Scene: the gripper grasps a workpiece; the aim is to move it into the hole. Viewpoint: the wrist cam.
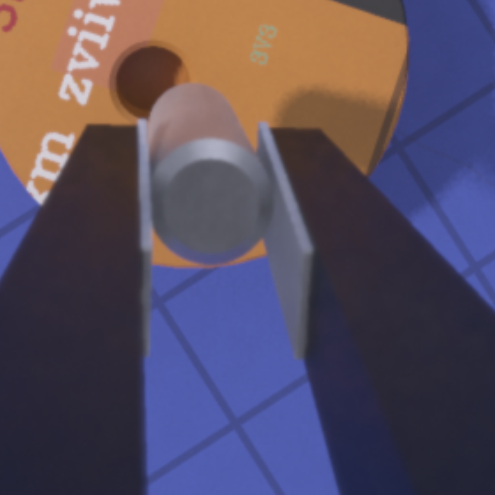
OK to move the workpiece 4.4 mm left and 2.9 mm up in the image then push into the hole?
Yes. It's already straight, so go ahead.
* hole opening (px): (153, 84)
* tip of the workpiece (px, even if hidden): (192, 124)
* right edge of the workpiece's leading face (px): (224, 124)
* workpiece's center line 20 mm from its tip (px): (199, 156)
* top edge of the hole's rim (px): (153, 46)
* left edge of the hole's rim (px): (115, 84)
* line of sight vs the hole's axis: 6°
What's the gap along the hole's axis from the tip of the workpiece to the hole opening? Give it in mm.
Hard to tell from nearly end-on: about 10 to 26 mm. A look from the side would help.
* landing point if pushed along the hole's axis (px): (181, 103)
